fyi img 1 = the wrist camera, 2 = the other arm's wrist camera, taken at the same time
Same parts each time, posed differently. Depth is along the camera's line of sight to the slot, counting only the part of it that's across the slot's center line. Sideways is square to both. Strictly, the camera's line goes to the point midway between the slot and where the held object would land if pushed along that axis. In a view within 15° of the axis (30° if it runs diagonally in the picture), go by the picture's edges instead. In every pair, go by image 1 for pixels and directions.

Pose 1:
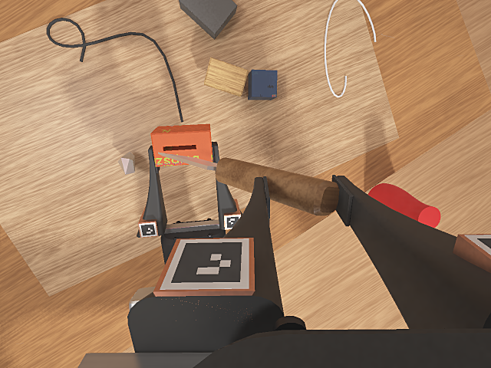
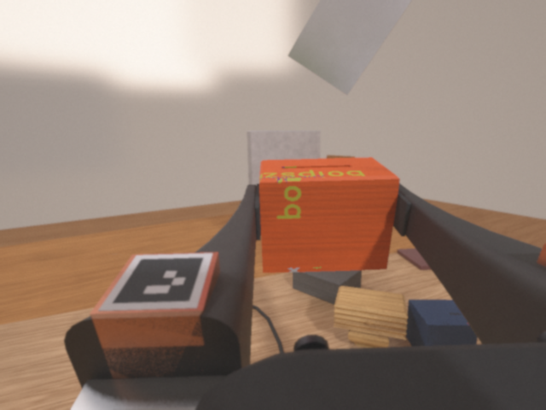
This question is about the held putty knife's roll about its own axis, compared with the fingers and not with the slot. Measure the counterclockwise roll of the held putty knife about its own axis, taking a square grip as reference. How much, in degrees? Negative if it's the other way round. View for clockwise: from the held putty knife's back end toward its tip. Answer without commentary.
-17
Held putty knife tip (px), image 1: [174, 155]
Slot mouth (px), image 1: [179, 147]
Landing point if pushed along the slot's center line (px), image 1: [178, 145]
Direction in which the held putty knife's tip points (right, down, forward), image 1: [-0.67, -0.21, 0.72]
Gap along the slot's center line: 34.8 mm

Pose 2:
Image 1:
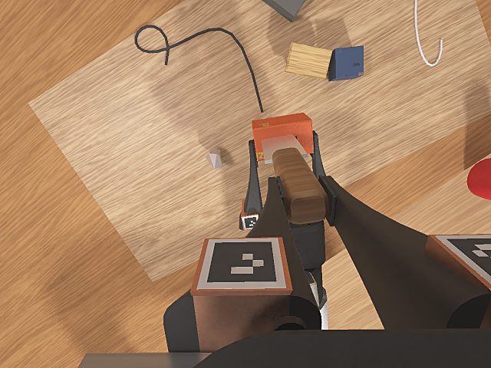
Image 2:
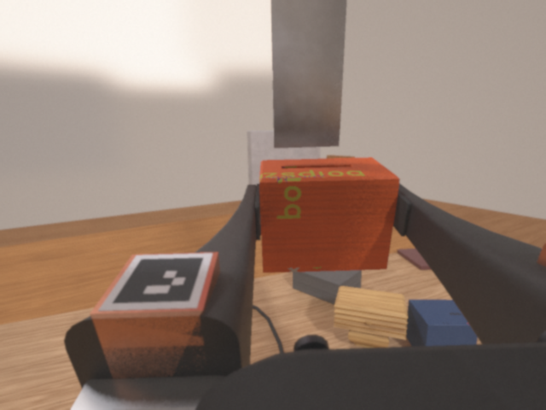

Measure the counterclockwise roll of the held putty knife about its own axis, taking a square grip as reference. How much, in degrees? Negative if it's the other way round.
8
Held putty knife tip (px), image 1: [276, 137]
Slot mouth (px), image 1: [280, 140]
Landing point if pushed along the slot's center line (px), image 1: [276, 135]
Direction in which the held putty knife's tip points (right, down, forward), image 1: [0.01, -0.37, 0.93]
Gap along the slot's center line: 7.0 mm

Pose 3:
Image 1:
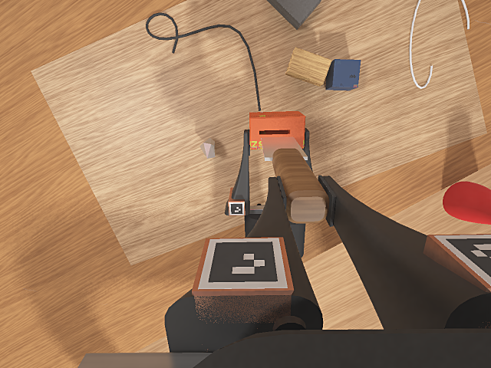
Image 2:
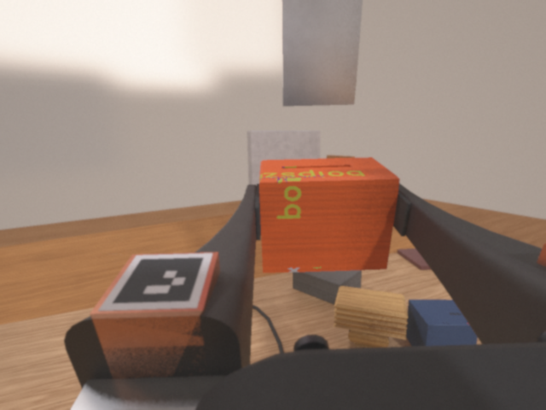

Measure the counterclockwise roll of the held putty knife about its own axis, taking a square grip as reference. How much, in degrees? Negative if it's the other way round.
0
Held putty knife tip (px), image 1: [276, 137]
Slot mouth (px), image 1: [274, 132]
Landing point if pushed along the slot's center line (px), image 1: [274, 132]
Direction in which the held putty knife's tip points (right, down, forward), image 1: [0.01, -0.37, 0.93]
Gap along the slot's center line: 24.2 mm

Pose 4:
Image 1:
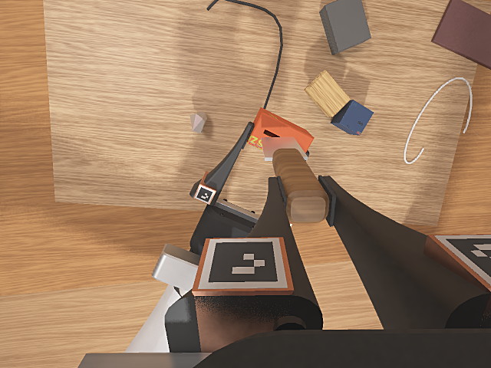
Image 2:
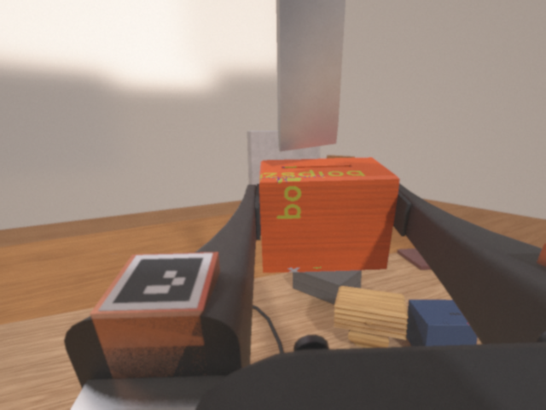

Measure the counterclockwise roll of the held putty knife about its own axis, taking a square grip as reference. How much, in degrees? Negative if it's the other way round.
0
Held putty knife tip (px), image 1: [276, 137]
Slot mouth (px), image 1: [278, 138]
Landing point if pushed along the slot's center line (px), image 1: [276, 135]
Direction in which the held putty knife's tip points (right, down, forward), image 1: [0.01, -0.37, 0.93]
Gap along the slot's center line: 7.8 mm

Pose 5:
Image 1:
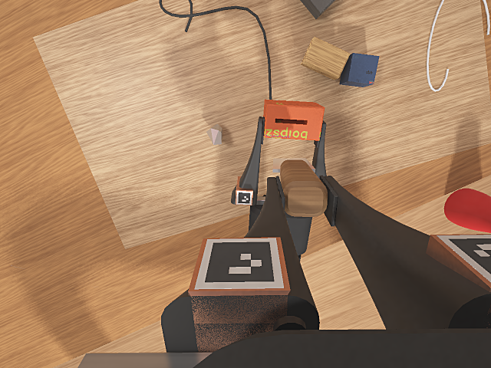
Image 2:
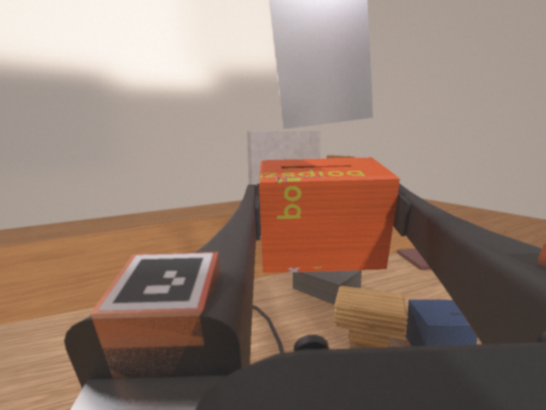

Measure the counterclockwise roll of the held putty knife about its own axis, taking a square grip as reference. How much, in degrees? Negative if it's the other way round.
0
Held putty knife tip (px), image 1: [289, 158]
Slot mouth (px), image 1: [291, 121]
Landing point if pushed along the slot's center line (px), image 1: [286, 151]
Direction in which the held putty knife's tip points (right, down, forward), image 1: [0.11, -0.21, 0.97]
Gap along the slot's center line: 21.2 mm

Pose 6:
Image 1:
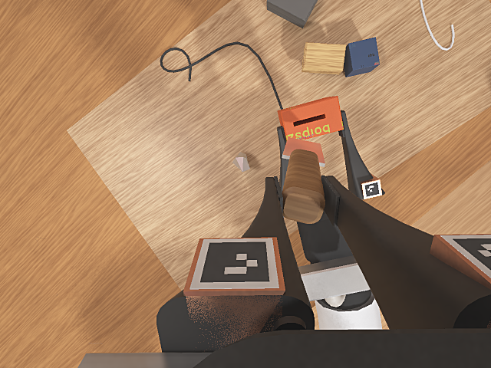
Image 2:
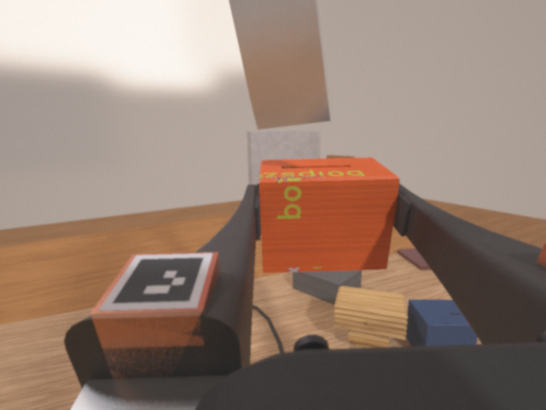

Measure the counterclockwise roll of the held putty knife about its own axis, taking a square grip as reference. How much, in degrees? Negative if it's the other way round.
-11
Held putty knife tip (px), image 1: [303, 140]
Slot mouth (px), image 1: [309, 120]
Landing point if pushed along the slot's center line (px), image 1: [300, 138]
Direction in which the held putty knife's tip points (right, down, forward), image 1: [0.20, -0.34, 0.92]
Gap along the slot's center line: 18.8 mm
